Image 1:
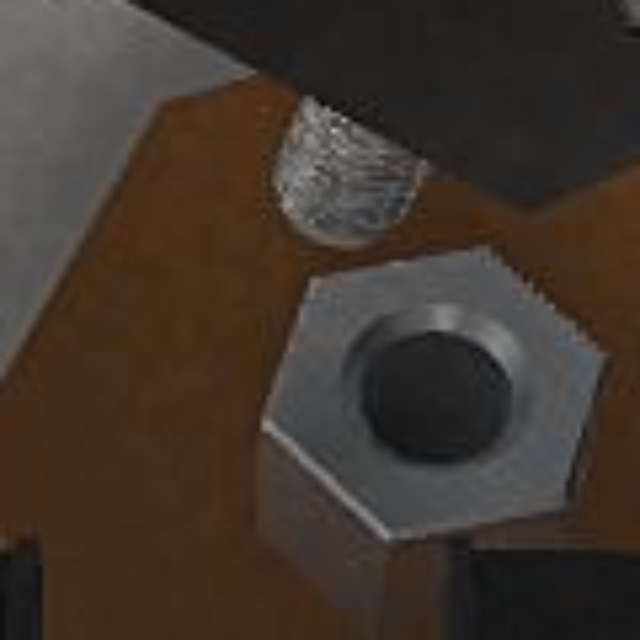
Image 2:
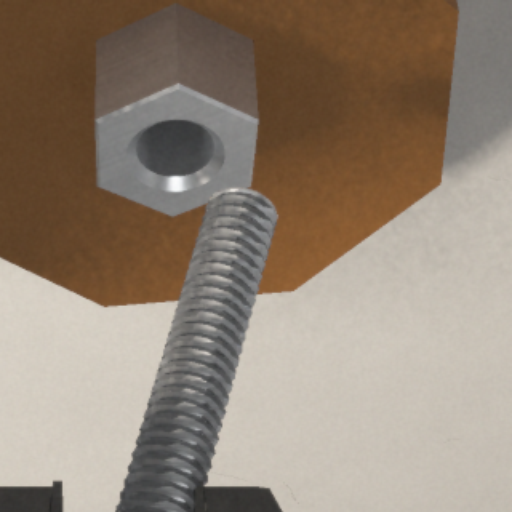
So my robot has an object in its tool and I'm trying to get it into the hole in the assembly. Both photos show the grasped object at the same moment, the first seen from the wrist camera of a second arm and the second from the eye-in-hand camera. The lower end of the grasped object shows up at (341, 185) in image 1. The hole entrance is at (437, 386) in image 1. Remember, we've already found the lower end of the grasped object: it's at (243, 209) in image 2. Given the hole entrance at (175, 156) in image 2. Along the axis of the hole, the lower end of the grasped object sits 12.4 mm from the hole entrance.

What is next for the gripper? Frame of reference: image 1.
Swing the object's rear end 8.7 deg to the left and 12.9 deg further from the camera, pivoting on its tip. Move the object 7 mm to the right and 5 mm nearer to the camera. Then guide it straight in.
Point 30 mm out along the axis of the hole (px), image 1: (476, 85)
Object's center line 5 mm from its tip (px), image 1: (357, 153)
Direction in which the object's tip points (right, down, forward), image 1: [-0.15, 0.26, 0.96]
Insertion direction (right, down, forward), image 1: [-0.02, 0.48, 0.88]
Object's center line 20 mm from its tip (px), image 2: (199, 361)
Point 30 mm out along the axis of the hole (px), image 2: (180, 366)
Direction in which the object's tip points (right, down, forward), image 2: [0.26, -0.86, 0.43]
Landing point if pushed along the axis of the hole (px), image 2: (238, 126)
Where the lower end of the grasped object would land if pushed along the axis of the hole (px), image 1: (332, 303)
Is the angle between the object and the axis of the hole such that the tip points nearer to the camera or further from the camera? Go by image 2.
Nearer
